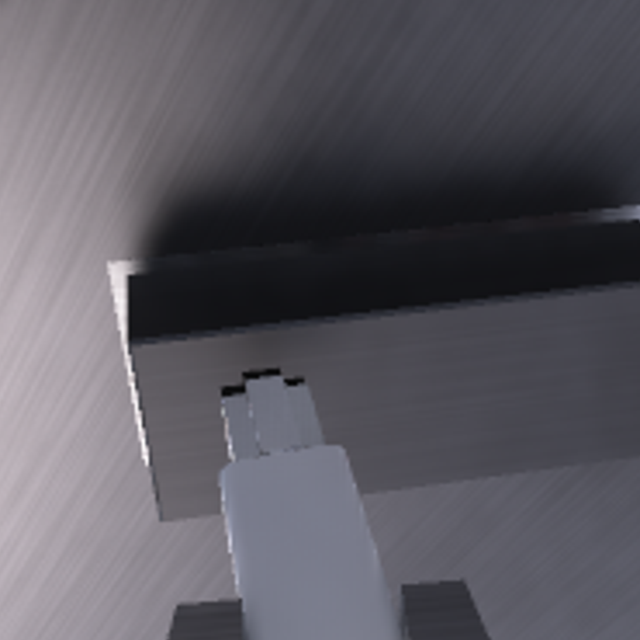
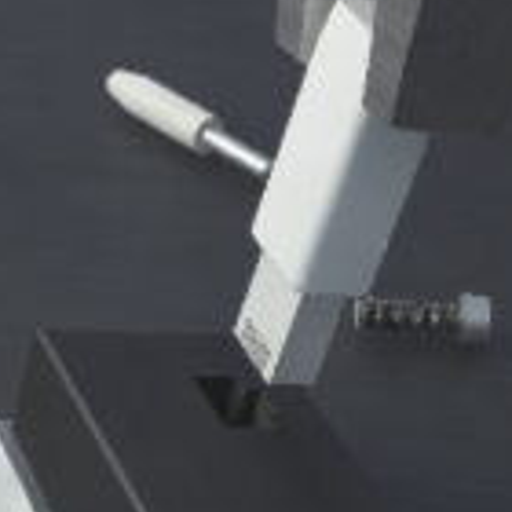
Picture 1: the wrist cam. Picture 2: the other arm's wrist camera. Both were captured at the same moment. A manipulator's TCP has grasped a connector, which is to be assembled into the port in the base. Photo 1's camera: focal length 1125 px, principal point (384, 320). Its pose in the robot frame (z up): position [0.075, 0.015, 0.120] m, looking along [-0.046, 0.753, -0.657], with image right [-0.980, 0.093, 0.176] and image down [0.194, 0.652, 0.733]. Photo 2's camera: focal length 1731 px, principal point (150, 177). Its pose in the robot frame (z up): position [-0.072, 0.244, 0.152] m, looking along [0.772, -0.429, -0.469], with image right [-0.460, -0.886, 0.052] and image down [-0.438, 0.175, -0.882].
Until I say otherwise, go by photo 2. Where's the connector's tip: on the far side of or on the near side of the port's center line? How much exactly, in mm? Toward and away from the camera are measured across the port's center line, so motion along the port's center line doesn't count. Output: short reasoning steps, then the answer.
Photo 2: tip at (272, 359), port at (231, 401)
Photo 1: tip at (266, 408), port at (264, 400)
Let g be the gap along the axis, d the offset away from photo 2's camera, and s the offset to the right in photo 2
s ≈ 3.5 mm
In photo 2 it looks 6.8 mm out along the axis: 0.87 g + 0.49 d = 6.8
In photo 1 it looks 0.1 mm across the axis (right is positive): -0.82 d + 0.57 s = 0.1
Solving: g = 6.5 mm, d = 2.3 mm
Answer: Far side, 2.3 mm
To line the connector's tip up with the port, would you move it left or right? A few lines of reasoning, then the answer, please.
Tip at (272, 359), port at (231, 401)
Gap along the axis ≈ 6.5 mm
Pushed straight in, it lands at (259, 401)
Its miss has a component of 26.3 px right
Scale that way ≈ 7.6 px/mm
Offset = 26.3 / 7.6 = 3.5 mm
Answer: Left
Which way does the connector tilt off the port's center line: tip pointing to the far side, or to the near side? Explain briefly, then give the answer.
If it were straight, the connector would be seen about 62° from end-on
It's seen about 60° from end-on
Its tail end leans 62 - 60 = 2° to the near side, so its tip points to the far side
Answer: Far side
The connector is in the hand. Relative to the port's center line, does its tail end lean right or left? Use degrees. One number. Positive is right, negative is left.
2
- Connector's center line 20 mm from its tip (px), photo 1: (291, 511)
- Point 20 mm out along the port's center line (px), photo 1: (279, 500)
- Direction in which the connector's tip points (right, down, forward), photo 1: [-0.23, -0.56, 0.79]
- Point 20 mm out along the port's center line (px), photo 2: (272, 269)
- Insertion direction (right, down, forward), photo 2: [-0.24, 0.89, 0.39]
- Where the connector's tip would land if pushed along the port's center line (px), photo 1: (262, 378)
